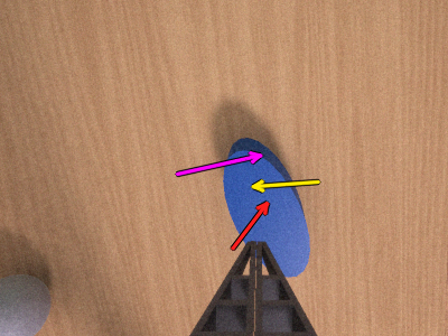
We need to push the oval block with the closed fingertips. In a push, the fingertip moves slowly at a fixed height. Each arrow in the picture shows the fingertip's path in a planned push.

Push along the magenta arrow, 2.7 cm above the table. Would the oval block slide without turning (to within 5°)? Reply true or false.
false
